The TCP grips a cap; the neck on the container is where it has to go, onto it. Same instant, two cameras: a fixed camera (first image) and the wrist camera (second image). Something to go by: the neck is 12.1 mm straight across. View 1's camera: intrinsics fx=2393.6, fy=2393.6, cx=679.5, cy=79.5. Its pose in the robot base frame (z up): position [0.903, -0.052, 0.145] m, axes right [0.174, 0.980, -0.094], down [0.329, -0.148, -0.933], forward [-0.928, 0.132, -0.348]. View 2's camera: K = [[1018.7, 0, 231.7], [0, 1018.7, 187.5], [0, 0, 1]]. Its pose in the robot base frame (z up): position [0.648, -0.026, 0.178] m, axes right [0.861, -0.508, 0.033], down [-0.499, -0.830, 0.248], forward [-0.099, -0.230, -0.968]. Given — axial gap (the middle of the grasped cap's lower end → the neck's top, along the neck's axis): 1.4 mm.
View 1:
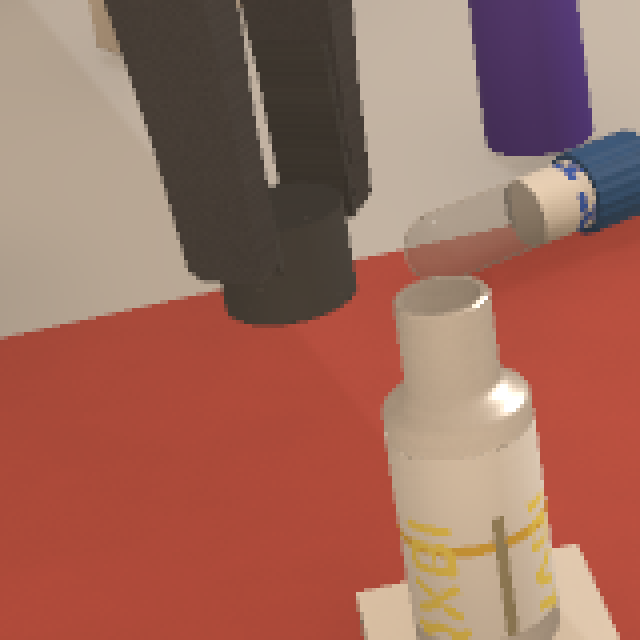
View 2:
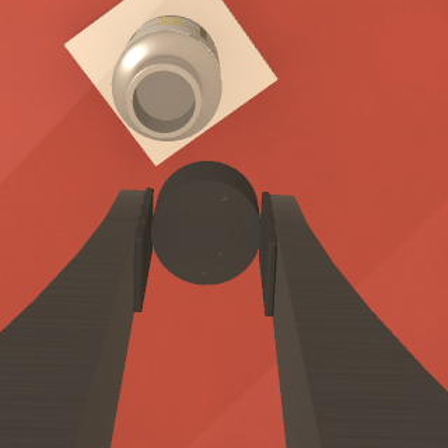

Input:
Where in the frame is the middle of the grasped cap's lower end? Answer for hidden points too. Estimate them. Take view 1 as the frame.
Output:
(291, 298)

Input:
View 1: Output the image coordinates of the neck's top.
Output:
(441, 295)

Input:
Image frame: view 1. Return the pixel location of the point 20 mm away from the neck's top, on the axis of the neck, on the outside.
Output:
(419, 147)

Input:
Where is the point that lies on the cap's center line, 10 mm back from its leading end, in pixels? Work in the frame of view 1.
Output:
(279, 224)

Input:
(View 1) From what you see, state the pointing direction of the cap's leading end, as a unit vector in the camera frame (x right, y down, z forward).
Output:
[0.10, 0.94, 0.32]

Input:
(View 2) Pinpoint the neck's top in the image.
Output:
(164, 102)

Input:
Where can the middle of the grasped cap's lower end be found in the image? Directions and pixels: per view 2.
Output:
(207, 210)

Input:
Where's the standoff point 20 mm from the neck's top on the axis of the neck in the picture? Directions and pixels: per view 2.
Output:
(159, 126)

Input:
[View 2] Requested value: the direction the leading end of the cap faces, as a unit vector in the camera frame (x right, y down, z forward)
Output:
[-0.01, -0.26, 0.96]

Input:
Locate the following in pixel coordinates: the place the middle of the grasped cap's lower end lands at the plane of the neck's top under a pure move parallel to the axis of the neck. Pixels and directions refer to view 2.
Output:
(207, 207)

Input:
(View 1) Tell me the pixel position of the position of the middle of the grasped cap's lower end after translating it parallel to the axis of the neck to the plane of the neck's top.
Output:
(293, 308)

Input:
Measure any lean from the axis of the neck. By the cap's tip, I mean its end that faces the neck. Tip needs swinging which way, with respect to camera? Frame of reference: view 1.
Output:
Away from the camera.

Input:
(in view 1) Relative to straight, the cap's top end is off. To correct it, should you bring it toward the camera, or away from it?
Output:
toward

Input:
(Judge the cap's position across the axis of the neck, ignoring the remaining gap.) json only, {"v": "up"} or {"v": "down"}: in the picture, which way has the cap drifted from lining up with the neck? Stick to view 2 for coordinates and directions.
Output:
{"v": "down"}
